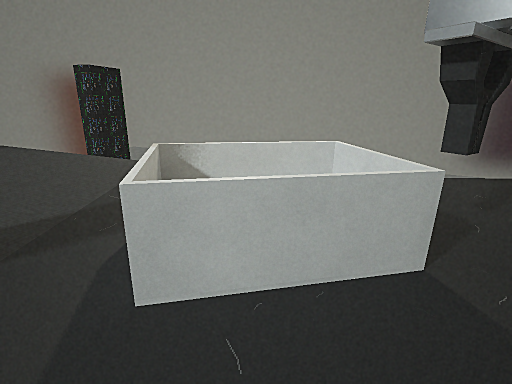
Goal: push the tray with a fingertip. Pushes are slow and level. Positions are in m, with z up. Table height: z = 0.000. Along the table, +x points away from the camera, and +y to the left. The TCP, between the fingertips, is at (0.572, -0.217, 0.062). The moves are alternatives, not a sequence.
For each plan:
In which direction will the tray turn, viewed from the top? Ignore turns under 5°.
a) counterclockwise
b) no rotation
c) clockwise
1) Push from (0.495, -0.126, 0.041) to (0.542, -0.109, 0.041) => b
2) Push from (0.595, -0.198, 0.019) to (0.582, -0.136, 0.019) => b
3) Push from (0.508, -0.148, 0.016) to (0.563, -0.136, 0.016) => a
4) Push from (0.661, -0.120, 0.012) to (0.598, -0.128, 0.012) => c
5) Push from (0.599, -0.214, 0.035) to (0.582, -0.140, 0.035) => b
